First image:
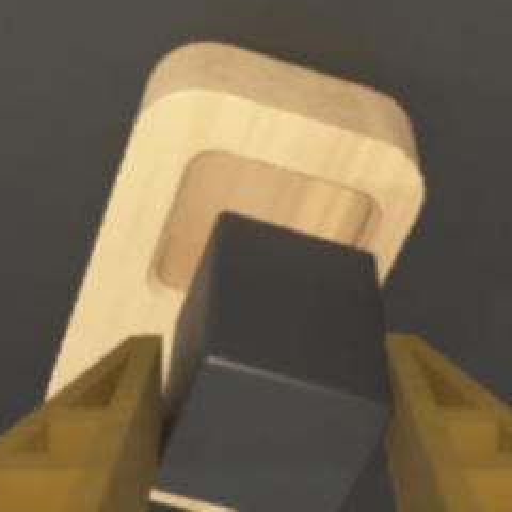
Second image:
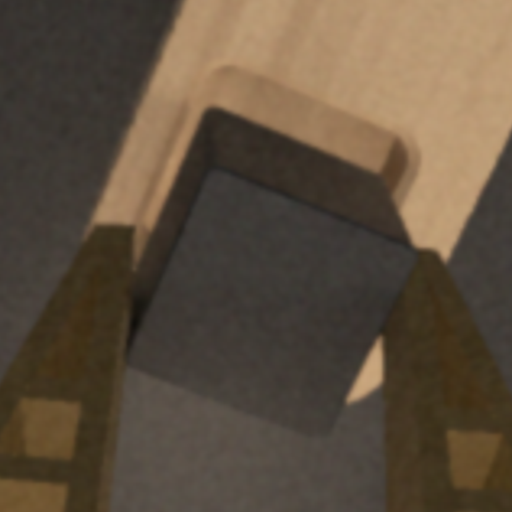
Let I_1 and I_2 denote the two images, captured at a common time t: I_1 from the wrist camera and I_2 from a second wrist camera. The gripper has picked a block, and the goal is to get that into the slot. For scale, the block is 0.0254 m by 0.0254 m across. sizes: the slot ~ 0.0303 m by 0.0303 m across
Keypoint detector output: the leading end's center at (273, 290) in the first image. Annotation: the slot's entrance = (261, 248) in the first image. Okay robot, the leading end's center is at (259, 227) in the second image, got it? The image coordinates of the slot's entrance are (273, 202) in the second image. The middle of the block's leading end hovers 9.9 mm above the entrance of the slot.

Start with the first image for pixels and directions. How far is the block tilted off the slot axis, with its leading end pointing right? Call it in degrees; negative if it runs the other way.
0

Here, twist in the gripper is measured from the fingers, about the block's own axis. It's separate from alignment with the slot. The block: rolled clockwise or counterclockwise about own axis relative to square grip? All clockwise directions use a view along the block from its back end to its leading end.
clockwise
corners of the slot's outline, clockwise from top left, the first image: (200, 151), (380, 204), (315, 336), (149, 289)
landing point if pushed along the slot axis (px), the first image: (275, 246)

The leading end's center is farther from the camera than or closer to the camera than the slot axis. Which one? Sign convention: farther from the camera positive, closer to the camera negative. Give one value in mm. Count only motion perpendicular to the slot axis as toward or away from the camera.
-0.5
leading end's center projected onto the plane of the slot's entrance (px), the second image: (255, 204)
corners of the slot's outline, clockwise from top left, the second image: (214, 58), (419, 145), (326, 337), (128, 258)
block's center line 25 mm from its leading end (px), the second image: (268, 298)
